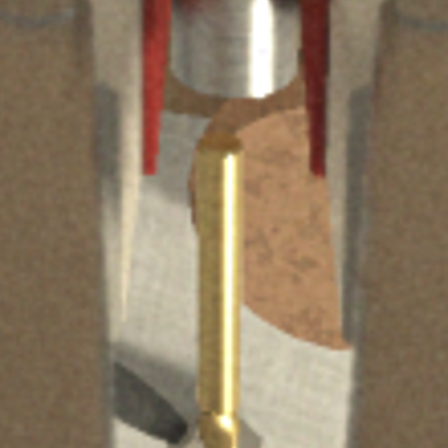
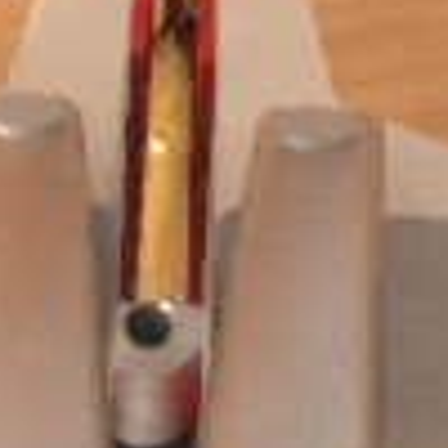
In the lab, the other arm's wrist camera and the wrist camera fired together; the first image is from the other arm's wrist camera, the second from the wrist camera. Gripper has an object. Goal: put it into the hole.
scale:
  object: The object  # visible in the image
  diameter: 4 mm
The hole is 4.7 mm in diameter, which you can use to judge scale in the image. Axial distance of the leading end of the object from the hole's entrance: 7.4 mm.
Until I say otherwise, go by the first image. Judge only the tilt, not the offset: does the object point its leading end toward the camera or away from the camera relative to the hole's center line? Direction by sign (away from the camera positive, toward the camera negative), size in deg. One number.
0
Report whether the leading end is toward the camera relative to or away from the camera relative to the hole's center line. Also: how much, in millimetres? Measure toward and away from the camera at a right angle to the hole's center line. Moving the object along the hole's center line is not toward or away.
0.0 mm
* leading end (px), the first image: (220, 142)
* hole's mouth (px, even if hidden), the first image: (234, 65)
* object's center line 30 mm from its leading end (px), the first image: (218, 428)
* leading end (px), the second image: (162, 287)
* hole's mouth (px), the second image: (148, 323)
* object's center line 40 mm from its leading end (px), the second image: (173, 43)
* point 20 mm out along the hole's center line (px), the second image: (152, 218)
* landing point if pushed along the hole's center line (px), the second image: (160, 324)
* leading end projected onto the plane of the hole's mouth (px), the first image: (221, 65)
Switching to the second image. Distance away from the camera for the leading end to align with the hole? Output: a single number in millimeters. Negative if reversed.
0.0
